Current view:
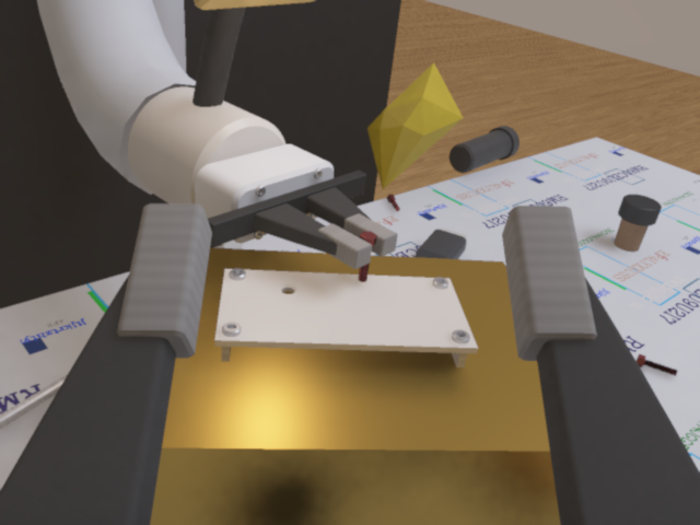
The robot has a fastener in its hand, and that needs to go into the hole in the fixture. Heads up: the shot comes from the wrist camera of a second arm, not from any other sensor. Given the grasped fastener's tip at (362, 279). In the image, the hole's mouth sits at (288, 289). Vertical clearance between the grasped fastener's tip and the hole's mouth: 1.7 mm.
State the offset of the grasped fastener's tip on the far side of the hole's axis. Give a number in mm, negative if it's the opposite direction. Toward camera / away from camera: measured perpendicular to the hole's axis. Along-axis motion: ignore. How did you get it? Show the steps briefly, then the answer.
Tip at (362, 279), hole at (288, 289)
Gap along the axis ≈ 1.7 mm
Pushed straight in, it lands at (361, 283)
Its miss has a component of 13.5 px away from the camera
Scale that way ≈ 1.31 px/mm
Offset = 13.5 / 1.31 = 10.3 mm
Answer: 10.3
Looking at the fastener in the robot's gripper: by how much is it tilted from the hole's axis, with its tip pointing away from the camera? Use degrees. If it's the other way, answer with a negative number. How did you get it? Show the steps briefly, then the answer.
If it were straight, the fastener would be seen about 58° from end-on
It's seen about 58° from end-on
Its top leans 58 - 58 = 0°
Answer: 0
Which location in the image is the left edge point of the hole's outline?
(281, 288)
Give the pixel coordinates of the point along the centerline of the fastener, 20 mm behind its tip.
(368, 238)
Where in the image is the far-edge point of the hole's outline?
(288, 285)
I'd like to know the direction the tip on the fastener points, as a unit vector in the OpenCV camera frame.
[-0.11, 0.86, 0.51]
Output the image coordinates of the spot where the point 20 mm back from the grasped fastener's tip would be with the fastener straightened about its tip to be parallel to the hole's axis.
(368, 238)
